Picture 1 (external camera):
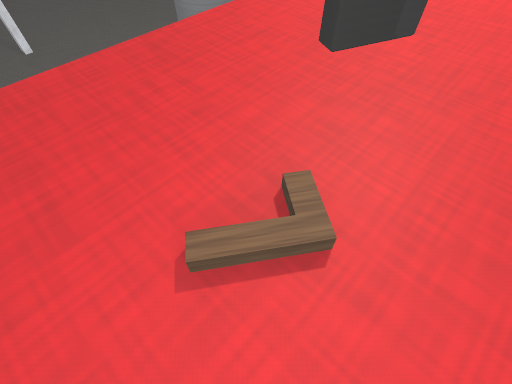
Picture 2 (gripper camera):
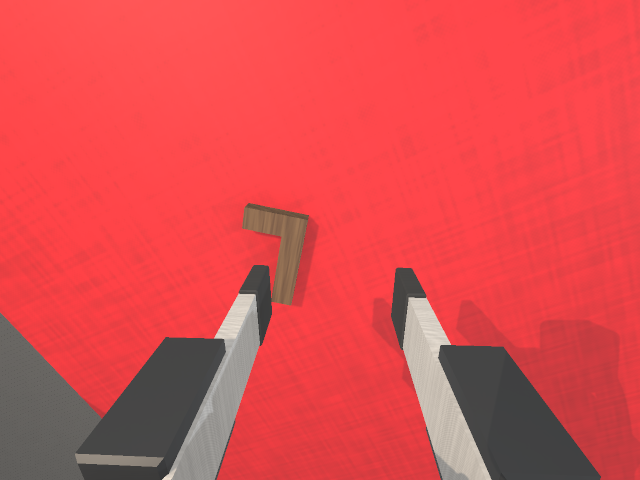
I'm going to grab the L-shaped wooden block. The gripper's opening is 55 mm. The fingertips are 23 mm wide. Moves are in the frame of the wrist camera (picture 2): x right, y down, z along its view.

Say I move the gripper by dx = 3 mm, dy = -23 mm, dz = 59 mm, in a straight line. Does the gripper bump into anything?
No.

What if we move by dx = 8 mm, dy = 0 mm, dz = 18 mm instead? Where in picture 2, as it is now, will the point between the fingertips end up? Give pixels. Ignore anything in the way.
(346, 285)

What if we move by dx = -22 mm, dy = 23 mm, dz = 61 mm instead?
(294, 311)

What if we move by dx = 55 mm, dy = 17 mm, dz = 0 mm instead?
(452, 330)

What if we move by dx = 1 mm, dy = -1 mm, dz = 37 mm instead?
(330, 278)
